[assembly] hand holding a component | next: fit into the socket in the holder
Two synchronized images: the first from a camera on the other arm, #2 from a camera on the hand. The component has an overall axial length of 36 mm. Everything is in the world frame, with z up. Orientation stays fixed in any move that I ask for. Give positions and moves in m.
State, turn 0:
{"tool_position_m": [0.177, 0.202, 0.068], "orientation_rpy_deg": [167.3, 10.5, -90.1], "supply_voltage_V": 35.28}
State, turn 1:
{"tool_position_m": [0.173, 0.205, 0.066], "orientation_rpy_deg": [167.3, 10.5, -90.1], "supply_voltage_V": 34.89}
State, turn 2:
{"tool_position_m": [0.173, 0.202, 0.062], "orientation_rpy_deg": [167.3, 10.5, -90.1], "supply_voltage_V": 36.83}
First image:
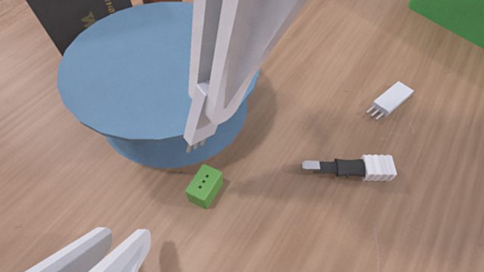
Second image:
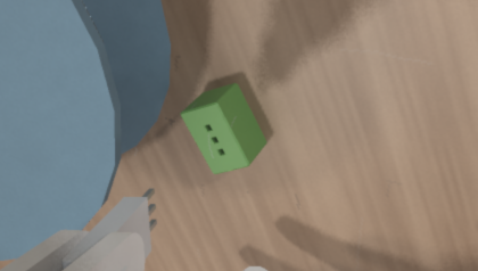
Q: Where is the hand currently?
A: [0.173, 0.202, 0.062]
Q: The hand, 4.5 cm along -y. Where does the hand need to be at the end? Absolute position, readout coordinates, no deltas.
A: [0.173, 0.157, 0.062]
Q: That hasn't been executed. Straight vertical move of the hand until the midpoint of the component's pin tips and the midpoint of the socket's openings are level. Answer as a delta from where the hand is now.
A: [0.000, 0.000, -0.029]
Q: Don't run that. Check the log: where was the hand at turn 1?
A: [0.173, 0.205, 0.066]
